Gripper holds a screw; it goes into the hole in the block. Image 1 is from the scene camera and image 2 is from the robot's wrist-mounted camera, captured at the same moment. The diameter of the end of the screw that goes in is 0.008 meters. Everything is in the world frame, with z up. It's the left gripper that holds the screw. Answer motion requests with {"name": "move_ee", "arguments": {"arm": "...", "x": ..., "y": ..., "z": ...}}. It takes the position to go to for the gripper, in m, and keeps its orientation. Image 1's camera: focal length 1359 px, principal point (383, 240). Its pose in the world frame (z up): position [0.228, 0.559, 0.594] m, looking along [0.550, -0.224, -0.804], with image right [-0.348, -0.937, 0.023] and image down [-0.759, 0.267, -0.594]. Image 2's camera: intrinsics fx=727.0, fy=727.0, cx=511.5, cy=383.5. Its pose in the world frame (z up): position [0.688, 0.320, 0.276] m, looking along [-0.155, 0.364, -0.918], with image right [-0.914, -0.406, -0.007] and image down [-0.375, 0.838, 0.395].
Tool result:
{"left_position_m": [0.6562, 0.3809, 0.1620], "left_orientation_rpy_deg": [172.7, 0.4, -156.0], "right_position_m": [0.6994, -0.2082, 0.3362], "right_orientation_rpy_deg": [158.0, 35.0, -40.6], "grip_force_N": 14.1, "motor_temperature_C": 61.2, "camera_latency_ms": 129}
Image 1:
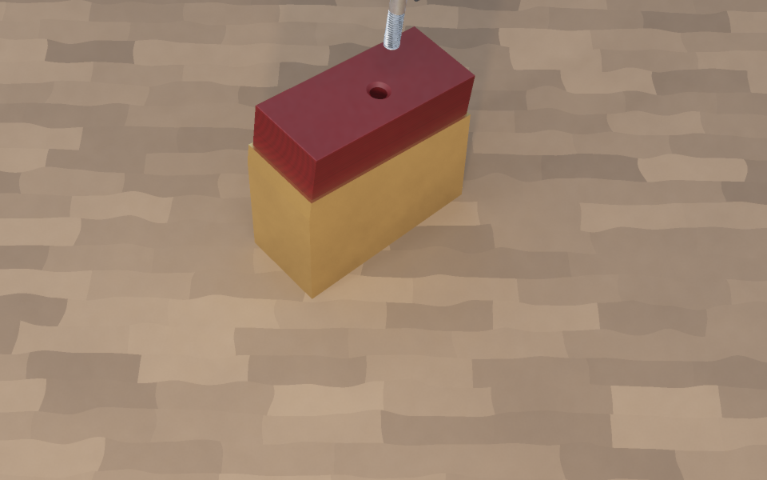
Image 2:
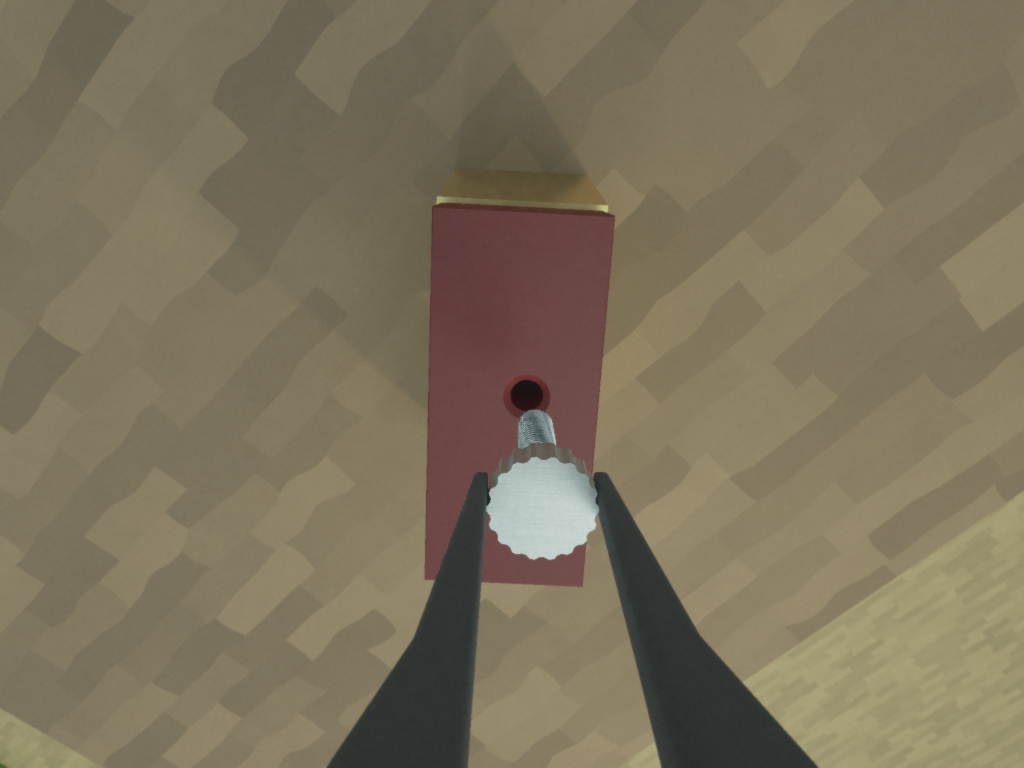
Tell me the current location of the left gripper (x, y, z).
[0.6562, 0.3809, 0.1620]
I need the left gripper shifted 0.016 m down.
{"name": "move_ee", "arguments": {"arm": "left", "x": 0.6562, "y": 0.3809, "z": 0.1460}}
